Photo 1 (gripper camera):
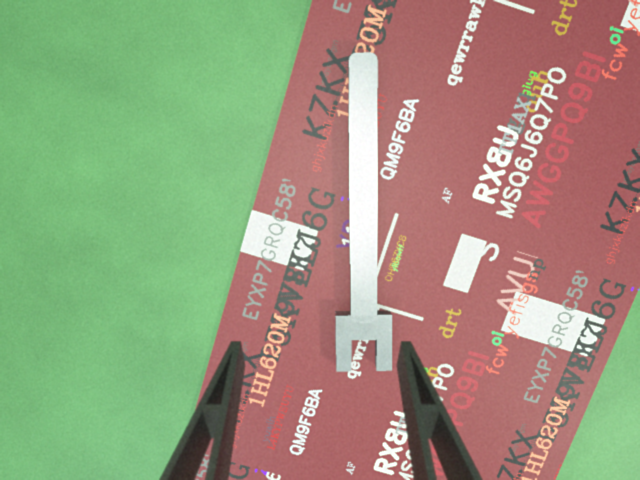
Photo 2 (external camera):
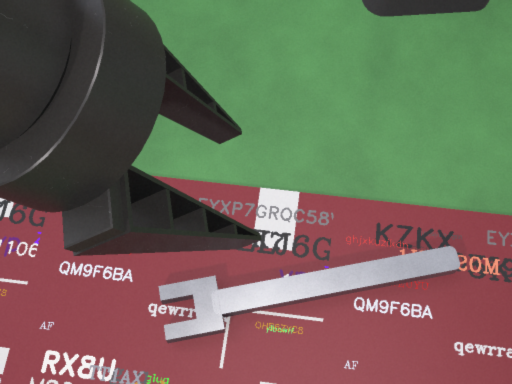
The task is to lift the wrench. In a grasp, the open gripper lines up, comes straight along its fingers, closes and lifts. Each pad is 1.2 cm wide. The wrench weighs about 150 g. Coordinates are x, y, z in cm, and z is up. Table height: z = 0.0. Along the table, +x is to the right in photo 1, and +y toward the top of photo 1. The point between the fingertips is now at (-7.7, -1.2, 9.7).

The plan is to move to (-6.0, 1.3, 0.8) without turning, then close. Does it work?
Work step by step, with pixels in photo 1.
Open fingertips: (306, 233) and (400, 233)
Their height above the table: 0.8 cm
Way in: clear.
The fingers overlap it by 0.3 cm from their tips.
Width at the pads: 1.3 cm
Once gripped, the pads press on it head-on.
Weight: about 150 g
Center of mass: (362, 234)
The pads can hold that.
Answer: Yes.

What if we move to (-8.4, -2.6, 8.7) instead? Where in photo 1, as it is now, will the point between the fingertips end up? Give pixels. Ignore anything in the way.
(299, 379)

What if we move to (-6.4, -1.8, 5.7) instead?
(353, 325)
